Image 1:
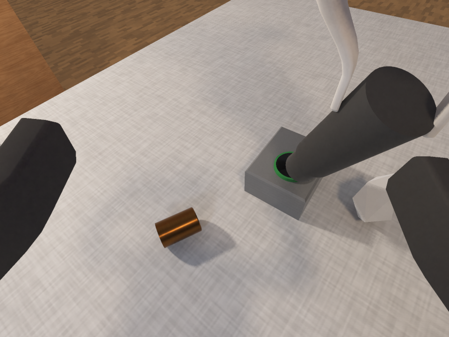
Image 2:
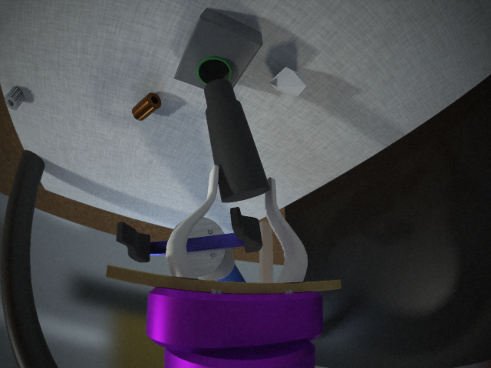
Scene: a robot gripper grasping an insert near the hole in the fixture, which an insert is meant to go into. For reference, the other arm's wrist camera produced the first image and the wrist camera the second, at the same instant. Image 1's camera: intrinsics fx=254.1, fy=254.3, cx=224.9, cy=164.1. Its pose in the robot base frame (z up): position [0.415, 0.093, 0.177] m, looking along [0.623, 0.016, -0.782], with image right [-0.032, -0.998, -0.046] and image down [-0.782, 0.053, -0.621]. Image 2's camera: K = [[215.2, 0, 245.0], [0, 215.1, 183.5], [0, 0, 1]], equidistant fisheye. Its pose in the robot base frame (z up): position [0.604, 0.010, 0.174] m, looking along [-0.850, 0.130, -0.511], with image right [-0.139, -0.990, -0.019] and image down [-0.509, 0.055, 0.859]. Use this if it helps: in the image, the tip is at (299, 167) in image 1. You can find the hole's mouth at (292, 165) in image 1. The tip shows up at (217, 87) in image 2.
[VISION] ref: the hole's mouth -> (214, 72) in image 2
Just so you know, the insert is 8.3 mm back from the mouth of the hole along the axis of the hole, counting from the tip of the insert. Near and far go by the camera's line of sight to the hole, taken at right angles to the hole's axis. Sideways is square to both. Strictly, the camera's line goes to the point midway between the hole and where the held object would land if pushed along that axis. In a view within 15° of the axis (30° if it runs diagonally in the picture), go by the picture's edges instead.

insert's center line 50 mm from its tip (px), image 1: (346, 136)
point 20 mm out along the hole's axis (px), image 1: (297, 146)
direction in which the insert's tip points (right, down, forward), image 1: [-0.19, 0.32, 0.93]
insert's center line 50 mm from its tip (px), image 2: (233, 147)
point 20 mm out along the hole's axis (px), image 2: (210, 87)
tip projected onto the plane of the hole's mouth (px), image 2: (219, 82)
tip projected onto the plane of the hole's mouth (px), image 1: (297, 174)
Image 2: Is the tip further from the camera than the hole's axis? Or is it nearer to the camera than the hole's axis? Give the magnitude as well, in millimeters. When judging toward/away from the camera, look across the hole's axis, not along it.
further, 7.4 mm
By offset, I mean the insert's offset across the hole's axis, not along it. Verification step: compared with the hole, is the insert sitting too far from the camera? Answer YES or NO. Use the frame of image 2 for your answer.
YES
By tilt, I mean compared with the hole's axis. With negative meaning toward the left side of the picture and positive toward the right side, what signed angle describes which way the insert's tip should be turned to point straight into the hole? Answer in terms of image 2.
+20°
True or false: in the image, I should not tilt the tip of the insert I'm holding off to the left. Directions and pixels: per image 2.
True
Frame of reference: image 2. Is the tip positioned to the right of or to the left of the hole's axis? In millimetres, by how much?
right, 5.4 mm
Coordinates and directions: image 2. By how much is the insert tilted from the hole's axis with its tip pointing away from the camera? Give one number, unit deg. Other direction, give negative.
-13
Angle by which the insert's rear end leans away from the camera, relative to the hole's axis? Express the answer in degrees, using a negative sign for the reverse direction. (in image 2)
13
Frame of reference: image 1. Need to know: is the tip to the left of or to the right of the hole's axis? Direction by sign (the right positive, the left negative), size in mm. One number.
5.3
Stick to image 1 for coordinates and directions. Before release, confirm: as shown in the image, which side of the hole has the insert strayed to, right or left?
Right
